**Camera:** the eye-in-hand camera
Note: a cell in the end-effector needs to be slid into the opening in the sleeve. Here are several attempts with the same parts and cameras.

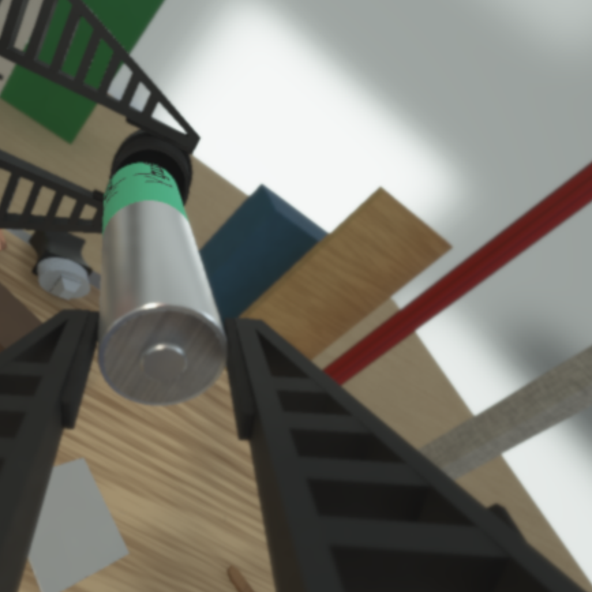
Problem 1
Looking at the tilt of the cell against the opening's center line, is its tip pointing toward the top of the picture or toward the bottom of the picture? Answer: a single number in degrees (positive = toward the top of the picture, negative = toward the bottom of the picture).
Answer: 6

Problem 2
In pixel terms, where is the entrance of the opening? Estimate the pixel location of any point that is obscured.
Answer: [149, 187]

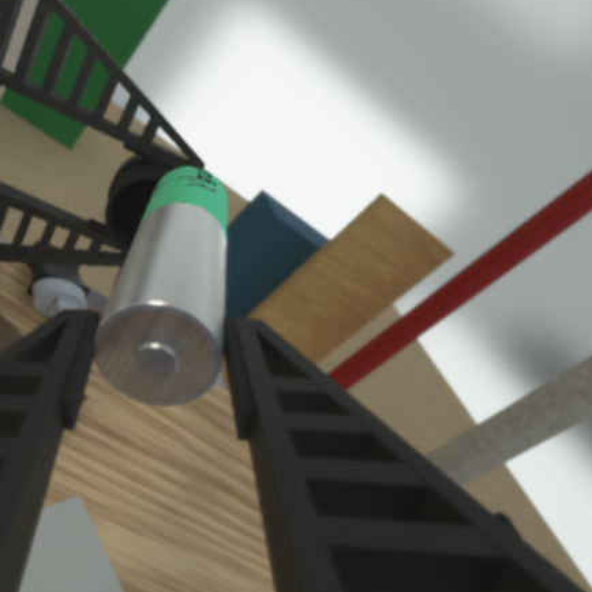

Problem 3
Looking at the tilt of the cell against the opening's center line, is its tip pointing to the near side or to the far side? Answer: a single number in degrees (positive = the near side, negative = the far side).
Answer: 6

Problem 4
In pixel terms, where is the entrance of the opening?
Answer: [148, 219]

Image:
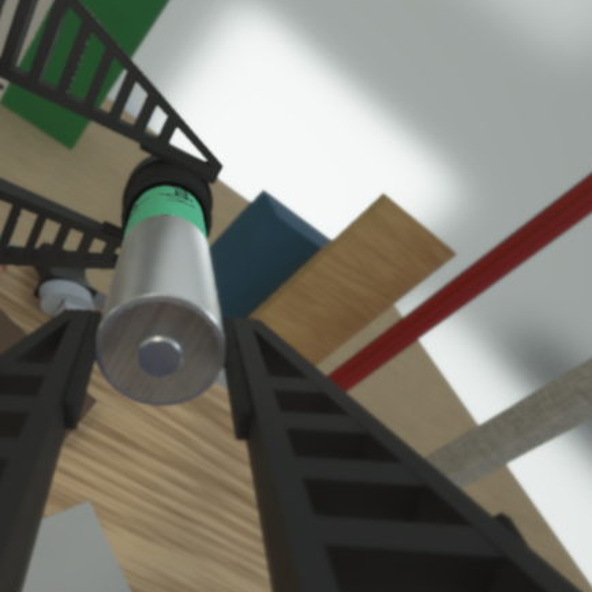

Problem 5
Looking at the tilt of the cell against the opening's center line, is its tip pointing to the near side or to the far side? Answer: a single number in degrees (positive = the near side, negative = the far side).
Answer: 0

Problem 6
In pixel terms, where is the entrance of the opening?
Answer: [166, 221]

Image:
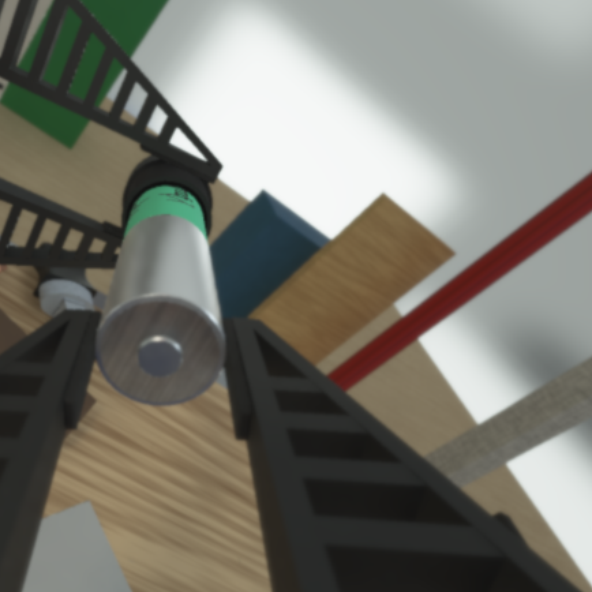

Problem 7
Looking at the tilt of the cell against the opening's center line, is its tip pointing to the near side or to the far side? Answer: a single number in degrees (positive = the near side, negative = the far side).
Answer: 0

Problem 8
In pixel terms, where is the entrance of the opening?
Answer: [166, 221]

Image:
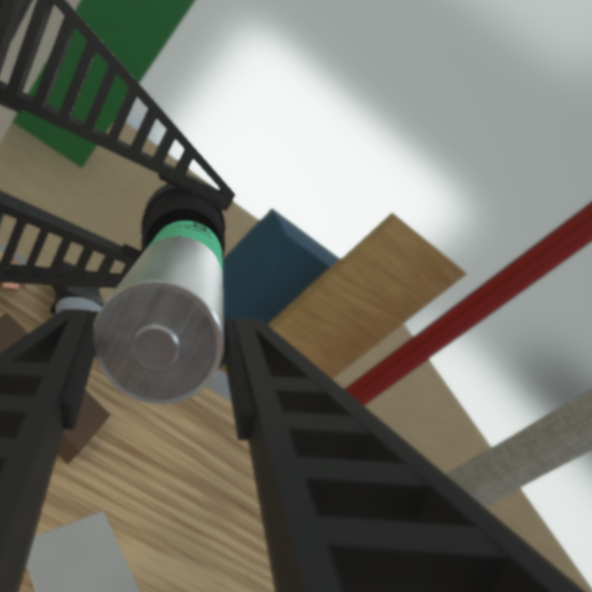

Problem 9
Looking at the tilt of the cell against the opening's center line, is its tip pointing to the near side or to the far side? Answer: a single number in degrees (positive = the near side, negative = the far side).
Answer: -8

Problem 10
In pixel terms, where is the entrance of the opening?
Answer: [182, 245]

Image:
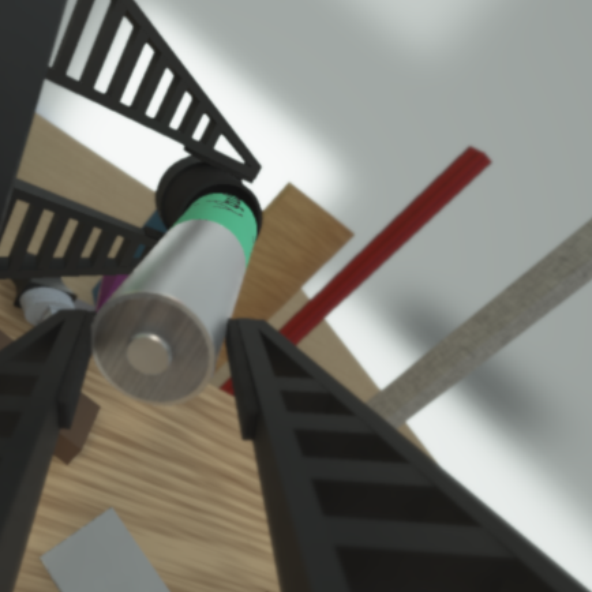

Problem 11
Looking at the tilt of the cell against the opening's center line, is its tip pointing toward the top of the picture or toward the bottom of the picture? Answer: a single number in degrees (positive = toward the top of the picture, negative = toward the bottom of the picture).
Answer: -2

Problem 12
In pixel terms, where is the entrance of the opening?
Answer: [219, 223]

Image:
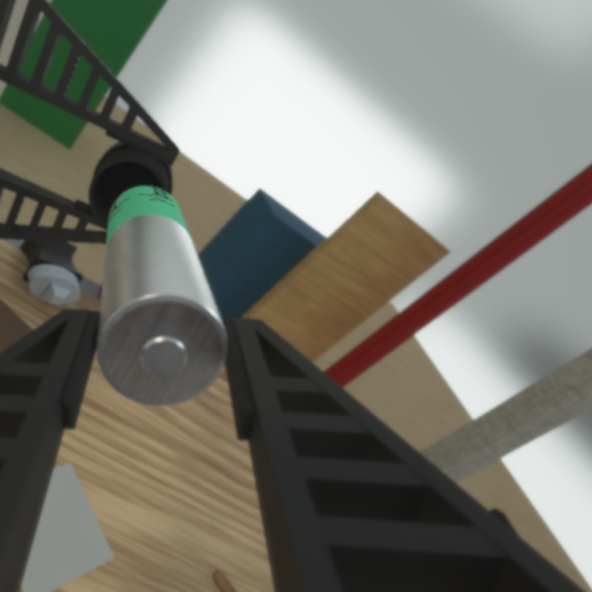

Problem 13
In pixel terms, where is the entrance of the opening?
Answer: [127, 198]

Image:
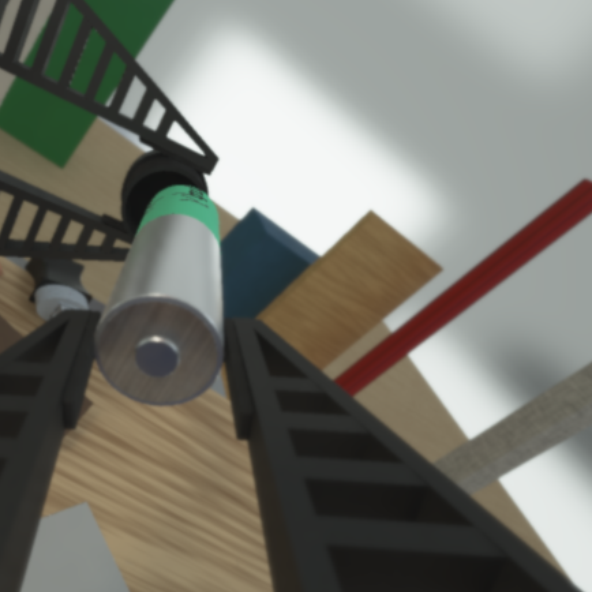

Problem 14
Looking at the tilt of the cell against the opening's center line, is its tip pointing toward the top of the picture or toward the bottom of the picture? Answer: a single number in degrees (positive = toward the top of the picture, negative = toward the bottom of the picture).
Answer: 3

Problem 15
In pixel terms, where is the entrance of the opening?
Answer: [165, 211]
